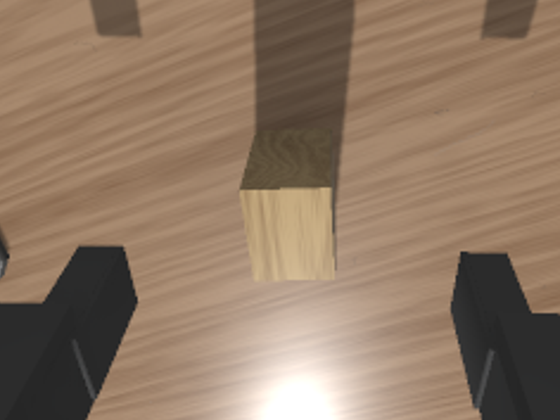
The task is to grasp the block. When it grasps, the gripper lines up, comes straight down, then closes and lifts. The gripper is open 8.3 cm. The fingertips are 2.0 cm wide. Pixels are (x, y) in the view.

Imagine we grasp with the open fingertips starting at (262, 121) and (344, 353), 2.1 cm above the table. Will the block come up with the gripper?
Yes.
